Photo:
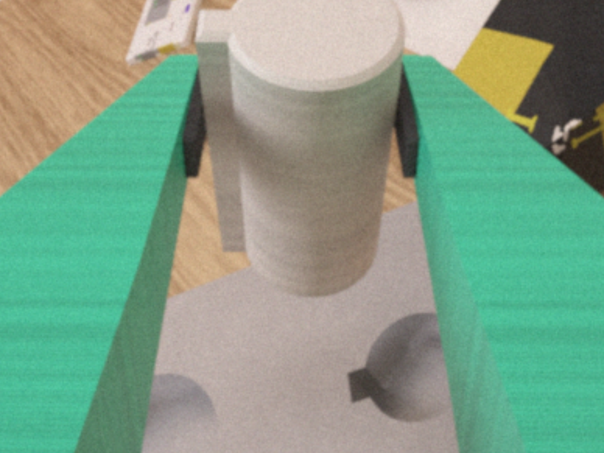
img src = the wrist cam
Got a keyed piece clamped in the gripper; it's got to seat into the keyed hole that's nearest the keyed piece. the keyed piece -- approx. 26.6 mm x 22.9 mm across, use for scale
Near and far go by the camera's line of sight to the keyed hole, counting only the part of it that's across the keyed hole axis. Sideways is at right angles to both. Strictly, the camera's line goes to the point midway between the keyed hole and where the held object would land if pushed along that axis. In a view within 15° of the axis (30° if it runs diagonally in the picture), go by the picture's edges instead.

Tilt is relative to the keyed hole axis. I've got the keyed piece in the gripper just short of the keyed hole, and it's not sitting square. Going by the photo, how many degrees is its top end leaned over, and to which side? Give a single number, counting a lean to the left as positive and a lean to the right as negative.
-21°
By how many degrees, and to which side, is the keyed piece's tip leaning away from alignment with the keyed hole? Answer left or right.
21 degrees, left
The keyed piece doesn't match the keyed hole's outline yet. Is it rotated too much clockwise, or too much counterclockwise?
It's rotated too much clockwise.
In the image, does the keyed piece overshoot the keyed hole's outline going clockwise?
Yes.
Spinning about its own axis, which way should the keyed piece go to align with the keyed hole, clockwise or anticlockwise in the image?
It should go anticlockwise.
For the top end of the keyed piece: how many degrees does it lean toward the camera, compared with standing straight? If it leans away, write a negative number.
+18°
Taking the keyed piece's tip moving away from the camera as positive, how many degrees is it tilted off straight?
18°
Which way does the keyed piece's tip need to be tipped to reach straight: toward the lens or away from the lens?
Toward the lens, by 18°.
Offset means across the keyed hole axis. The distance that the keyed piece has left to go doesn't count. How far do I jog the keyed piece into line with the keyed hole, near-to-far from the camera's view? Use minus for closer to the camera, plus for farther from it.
-1.1 mm
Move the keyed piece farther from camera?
No
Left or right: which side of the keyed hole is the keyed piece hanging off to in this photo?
left
